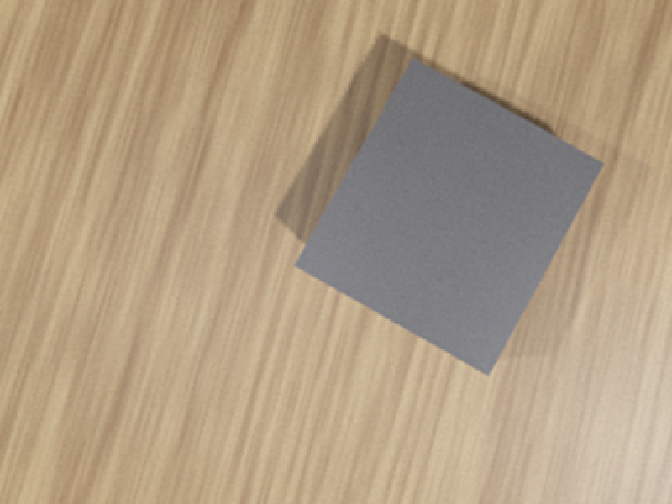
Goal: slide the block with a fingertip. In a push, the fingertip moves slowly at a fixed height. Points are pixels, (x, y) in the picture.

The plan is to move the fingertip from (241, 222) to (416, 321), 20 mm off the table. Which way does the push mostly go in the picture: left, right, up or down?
right

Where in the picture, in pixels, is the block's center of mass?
(454, 219)

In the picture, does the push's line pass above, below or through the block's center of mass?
Below it

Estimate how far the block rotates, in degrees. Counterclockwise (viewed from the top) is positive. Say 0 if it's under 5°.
55
